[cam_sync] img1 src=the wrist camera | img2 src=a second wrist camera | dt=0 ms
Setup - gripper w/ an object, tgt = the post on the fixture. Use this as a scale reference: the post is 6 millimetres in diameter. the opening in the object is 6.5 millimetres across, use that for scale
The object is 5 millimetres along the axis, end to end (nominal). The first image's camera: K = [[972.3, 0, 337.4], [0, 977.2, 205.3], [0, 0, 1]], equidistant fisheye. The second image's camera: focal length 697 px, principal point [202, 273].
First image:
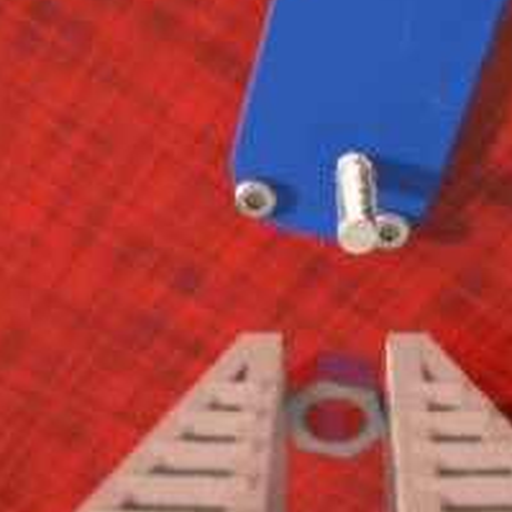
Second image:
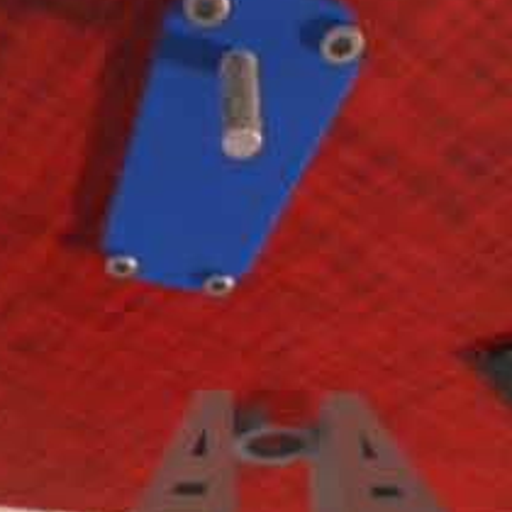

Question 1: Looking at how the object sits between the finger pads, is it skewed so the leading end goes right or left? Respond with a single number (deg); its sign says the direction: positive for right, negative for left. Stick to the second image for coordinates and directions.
-2

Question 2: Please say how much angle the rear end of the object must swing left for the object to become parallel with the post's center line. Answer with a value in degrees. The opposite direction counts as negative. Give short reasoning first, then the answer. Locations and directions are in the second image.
Leading end at [271, 406]
10 mm back along its center line: [278, 487]
If it were straight, that would be at [275, 487]
The difference has a component of 2.9 px right
At about 9.1 px/mm, that's 2.9 / 9.1 = 0.3 mm
Its rear end leans asin(0.3 / 10) = 2° that way, so its leading end points left
Final answer: 2

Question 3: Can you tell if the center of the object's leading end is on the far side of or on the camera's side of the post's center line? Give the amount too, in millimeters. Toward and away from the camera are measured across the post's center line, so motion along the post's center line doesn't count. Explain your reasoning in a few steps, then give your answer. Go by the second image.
The second image: leading end at [271, 406], post at [240, 143]
The first image: leading end at [336, 387], post at [358, 237]
Let g be the gap along the axis, d the offset away from the second image's camera, and s the offset to the right in the second image
s ≈ 2.3 mm
In the second image it looks 31.0 mm out along the axis: 0.64 g + 0.76 d - 0.01 s = 31.0
In the first image it looks 15.5 mm out along the axis: 0.55 g - 0.84 d + 0.06 s = 15.5
Solving: g = 39.5 mm, d = 7.6 mm
Final answer: Far side, 7.6 mm

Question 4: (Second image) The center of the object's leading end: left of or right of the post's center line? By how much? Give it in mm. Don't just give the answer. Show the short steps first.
Leading end at [271, 406], post at [240, 143]
Gap along the axis ≈ 39.4 mm
Pushed straight on, it lands at [257, 179]
Its miss has a component of 14.9 px right
Scale that way ≈ 6.62 px/mm
Offset = 14.9 / 6.62 = 2.3 mm
Final answer: Right, 2.3 mm
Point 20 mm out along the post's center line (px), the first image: [360, 325]
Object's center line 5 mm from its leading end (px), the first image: [334, 420]
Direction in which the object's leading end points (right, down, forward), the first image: [0.03, -0.52, 0.86]
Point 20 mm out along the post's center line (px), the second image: [244, 244]
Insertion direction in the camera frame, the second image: [0.01, -0.77, 0.63]
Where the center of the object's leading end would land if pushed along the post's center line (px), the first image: [336, 193]

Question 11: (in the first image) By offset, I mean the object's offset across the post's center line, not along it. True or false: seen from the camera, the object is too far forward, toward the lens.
True
